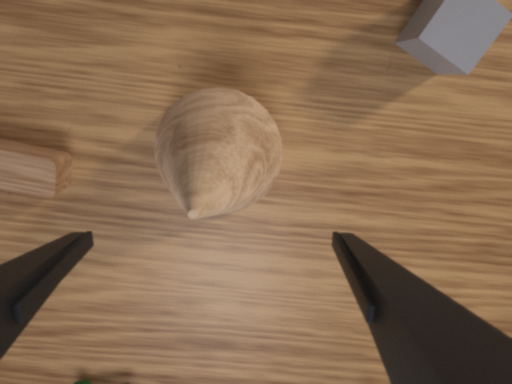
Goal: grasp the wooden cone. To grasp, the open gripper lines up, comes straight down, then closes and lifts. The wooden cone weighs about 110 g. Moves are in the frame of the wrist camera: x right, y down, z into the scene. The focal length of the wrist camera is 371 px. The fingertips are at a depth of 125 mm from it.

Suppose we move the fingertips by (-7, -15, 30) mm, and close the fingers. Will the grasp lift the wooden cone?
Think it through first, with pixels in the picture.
Open fingertips: (107, 193) and (299, 194)
Their height above the table: 80 mm
Way in: clear.
The fingers overlap it by 24 mm from their tips.
Width at the pads: 20 mm
Once gripped, the pads press on it about 20° from head-on.
Weight: about 110 g
Center of mass: (214, 163), 1 mm horizontally from the middle of where it's gripped
The pads can hold that.
Answer: Yes.
